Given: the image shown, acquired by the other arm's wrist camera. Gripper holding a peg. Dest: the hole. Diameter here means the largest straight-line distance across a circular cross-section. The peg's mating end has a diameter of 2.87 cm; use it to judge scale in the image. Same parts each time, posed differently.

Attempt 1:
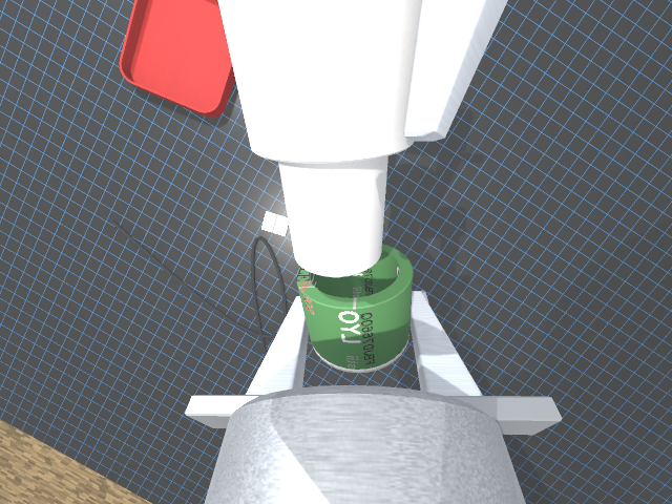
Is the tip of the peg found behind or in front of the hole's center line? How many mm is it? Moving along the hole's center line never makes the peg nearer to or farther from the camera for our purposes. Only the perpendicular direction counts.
in front, 5.2 mm
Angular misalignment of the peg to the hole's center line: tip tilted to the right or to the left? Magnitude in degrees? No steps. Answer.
left, 4 degrees
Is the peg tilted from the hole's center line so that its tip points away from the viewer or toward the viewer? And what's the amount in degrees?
away, 4 degrees
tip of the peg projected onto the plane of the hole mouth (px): (340, 277)
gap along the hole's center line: 9.9 mm

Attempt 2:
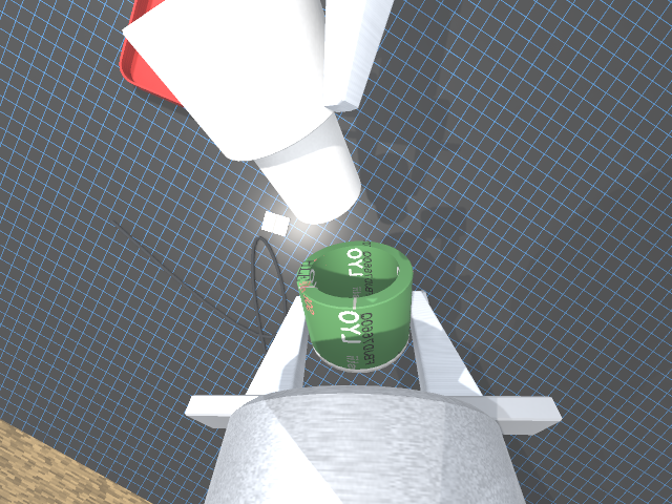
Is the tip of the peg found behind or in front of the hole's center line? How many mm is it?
behind, 19.7 mm
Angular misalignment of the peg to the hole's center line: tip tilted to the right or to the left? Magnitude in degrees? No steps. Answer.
right, 16 degrees
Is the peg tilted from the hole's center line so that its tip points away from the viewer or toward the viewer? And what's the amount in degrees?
away, 23 degrees
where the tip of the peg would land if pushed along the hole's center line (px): (333, 244)
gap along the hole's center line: 21.0 mm

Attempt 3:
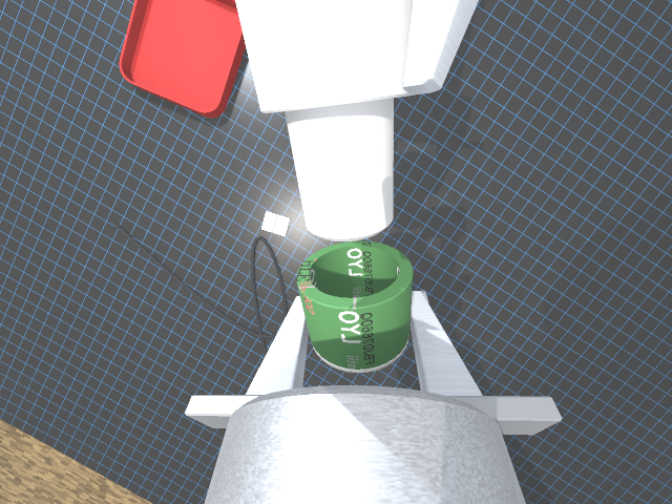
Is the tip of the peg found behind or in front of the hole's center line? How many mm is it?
0.0 mm
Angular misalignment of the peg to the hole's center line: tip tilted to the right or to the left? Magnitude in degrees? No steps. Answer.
0 degrees
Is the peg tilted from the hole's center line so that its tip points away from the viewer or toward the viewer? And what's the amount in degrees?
0 degrees
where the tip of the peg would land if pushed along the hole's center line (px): (353, 268)
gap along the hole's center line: 17.9 mm
